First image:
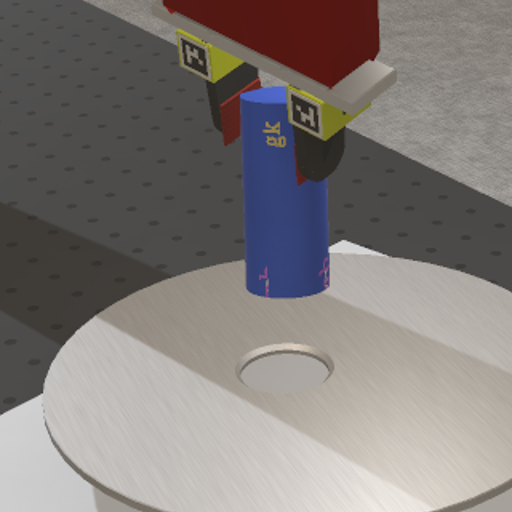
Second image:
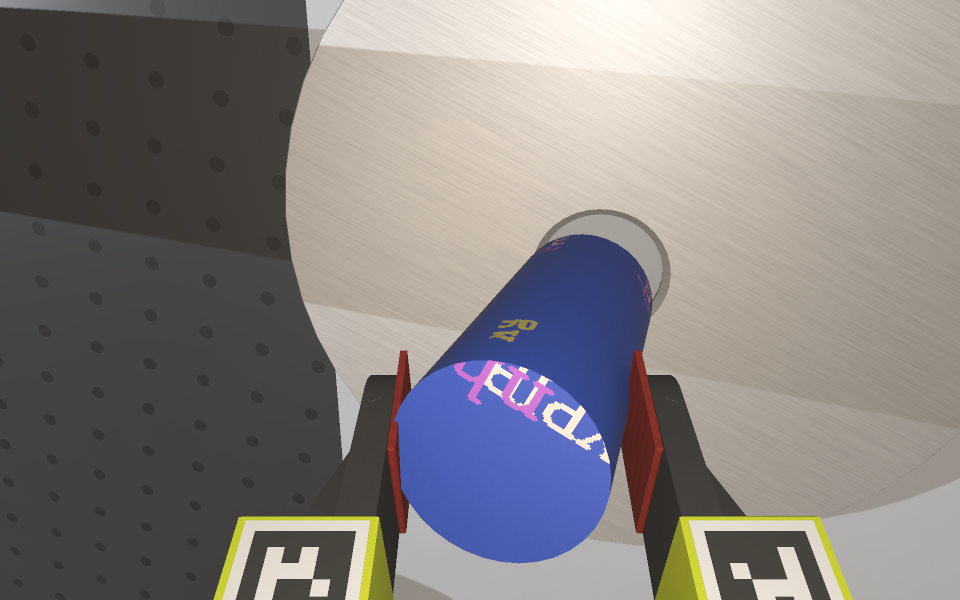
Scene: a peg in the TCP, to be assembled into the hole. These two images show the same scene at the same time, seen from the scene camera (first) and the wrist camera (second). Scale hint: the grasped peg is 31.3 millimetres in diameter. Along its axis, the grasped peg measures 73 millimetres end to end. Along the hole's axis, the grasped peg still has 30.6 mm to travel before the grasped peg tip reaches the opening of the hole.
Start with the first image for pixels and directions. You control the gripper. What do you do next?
Swing the peg's rear end 9 degrees towards the camera, pivoting on its tip. Move the peg 2 mm left and 7 mm towards the camera. Then slide it straight in.
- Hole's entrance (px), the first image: [284, 367]
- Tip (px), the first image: [288, 285]
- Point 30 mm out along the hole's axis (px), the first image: [282, 295]
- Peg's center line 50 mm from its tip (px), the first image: [284, 154]
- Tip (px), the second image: [582, 300]
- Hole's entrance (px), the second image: [600, 274]
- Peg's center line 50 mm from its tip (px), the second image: [533, 394]
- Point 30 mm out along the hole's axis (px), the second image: [594, 325]
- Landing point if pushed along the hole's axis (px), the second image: [589, 251]
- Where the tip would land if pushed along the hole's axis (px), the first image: [289, 358]
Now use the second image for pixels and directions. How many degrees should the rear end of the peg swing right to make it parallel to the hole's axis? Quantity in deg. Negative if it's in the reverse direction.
7
